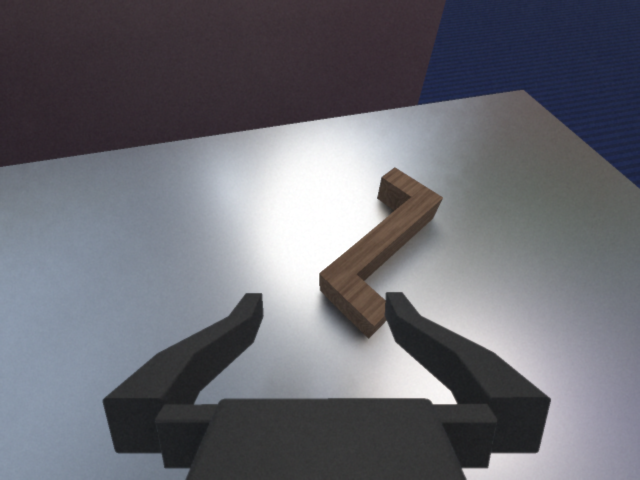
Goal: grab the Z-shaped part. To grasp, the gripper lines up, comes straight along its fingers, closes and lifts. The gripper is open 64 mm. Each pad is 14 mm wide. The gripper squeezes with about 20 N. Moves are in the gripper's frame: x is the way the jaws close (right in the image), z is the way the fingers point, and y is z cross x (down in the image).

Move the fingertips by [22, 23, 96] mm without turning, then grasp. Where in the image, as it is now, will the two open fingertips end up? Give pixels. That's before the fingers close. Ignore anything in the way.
[311, 275] and [386, 274]

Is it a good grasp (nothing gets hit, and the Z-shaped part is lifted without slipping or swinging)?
Yes
